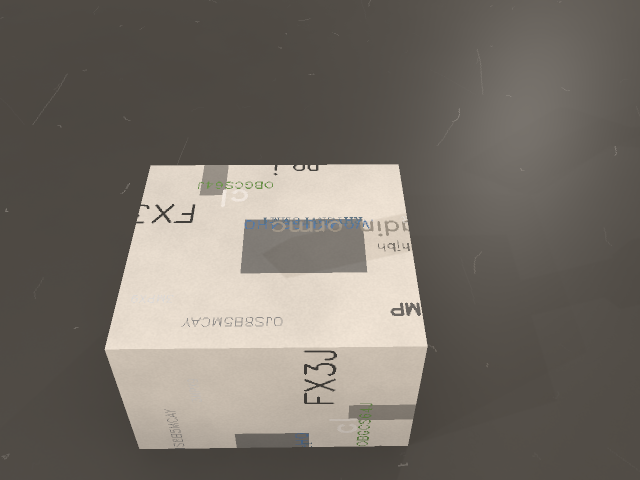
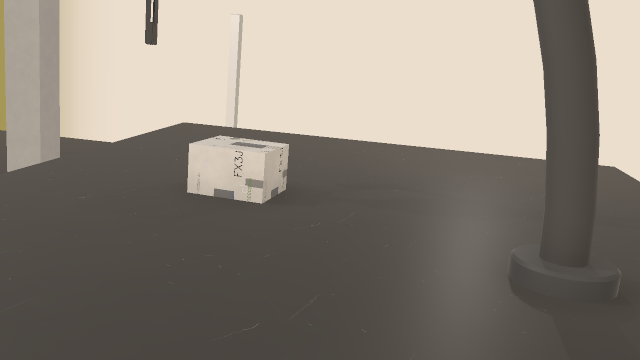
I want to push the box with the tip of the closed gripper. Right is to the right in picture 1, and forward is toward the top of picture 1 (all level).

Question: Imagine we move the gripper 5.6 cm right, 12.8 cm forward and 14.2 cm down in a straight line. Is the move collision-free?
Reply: Yes.
